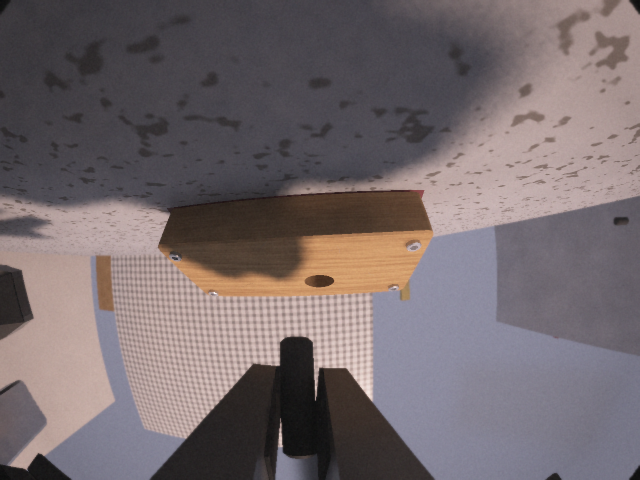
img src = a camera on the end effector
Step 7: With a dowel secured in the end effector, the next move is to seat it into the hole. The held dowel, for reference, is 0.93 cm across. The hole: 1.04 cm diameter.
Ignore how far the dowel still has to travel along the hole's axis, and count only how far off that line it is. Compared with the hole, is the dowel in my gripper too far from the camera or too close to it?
It's too close to the camera.

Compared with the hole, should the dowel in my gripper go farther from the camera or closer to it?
It should go farther from the camera.

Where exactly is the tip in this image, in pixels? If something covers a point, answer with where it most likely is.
[296, 338]

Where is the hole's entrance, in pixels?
[319, 281]

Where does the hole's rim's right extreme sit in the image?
[334, 281]

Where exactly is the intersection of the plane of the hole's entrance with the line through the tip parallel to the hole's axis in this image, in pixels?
[297, 271]
